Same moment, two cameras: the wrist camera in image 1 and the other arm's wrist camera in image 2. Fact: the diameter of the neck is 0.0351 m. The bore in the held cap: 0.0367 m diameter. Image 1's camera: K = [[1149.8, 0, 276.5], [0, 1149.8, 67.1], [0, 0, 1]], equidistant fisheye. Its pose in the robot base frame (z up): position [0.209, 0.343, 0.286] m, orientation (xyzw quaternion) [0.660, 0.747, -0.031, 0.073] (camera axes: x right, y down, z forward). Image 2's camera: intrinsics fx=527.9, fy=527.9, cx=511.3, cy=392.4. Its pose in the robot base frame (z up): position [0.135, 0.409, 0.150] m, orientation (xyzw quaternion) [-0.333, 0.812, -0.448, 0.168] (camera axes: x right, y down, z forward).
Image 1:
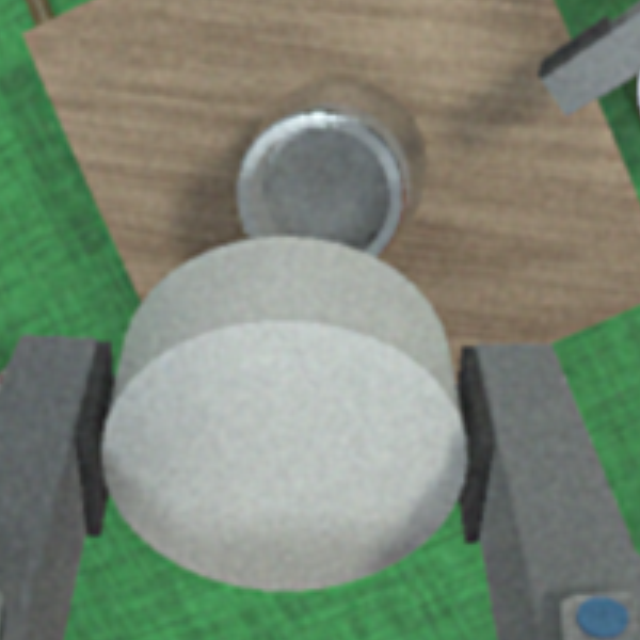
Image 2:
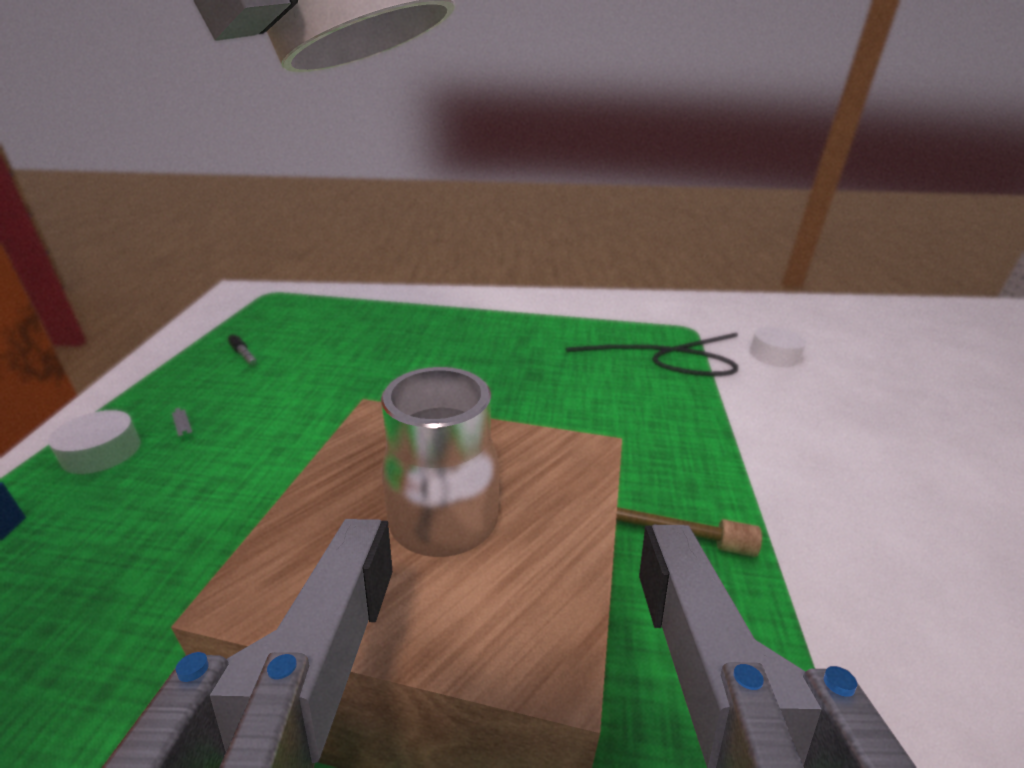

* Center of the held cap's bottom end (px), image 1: [285, 376]
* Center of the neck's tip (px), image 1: [319, 196]
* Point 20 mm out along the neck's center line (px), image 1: [307, 213]
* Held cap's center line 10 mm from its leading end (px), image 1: [285, 427]
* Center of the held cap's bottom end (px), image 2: [370, 39]
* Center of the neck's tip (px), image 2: [436, 393]
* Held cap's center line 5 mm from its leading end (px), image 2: [360, 13]
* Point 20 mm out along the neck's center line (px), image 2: [433, 337]
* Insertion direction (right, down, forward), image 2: [-0.03, 0.84, 0.54]
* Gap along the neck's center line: 94 mm
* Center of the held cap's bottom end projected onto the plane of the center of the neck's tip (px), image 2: [405, 394]
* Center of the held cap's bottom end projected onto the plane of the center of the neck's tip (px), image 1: [351, 232]
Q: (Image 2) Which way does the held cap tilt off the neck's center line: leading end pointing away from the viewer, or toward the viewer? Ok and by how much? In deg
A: 9° toward
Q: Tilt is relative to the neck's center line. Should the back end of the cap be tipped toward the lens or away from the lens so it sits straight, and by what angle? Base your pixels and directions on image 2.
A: Toward the lens, 9°
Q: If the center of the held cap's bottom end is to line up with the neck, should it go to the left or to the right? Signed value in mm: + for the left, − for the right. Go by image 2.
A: -10
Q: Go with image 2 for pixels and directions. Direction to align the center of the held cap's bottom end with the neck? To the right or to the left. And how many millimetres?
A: 10 mm right
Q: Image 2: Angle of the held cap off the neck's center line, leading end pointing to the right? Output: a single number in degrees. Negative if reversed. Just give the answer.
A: 18
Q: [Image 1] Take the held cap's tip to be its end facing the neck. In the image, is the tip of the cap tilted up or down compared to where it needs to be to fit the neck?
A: up
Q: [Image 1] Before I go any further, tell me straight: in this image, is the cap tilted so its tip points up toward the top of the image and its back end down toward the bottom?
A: Yes
